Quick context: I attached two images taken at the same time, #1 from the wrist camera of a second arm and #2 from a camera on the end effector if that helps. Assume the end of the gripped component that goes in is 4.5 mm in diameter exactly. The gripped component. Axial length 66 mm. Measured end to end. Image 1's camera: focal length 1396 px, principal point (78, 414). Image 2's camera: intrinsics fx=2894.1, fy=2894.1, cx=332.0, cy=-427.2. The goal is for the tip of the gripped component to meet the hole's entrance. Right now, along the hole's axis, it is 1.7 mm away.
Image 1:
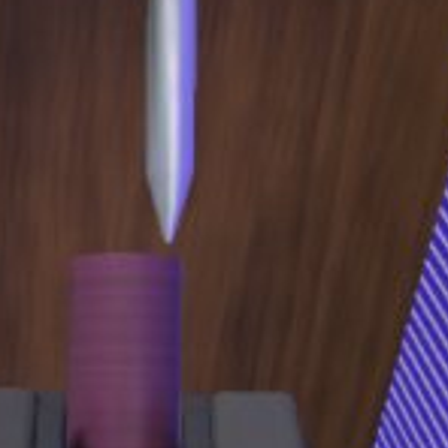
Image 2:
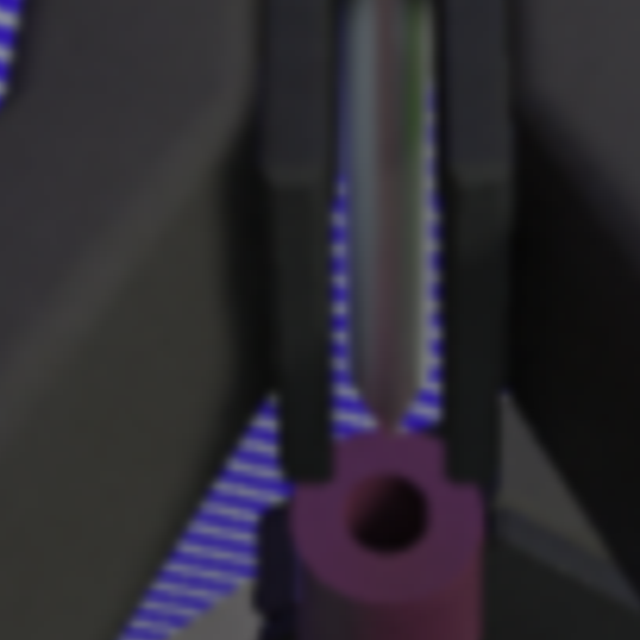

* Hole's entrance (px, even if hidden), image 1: (126, 261)
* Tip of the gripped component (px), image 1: (168, 243)
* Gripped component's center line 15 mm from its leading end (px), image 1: (170, 85)
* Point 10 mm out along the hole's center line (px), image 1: (128, 156)
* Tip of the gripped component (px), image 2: (388, 433)
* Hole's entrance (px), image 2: (386, 513)
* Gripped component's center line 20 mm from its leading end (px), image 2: (386, 228)
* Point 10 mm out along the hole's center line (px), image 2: (385, 418)
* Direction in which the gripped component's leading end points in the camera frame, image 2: [0.02, 0.73, 0.69]
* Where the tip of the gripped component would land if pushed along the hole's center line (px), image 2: (388, 449)
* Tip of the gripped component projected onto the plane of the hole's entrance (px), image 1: (168, 261)

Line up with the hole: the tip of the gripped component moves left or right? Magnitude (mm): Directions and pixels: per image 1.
3.9 mm left

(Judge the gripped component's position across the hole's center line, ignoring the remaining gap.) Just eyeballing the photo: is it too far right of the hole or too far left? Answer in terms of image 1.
It's too far right.

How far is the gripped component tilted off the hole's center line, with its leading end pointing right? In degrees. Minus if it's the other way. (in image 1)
0

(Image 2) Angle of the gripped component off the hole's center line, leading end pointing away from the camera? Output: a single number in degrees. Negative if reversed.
0
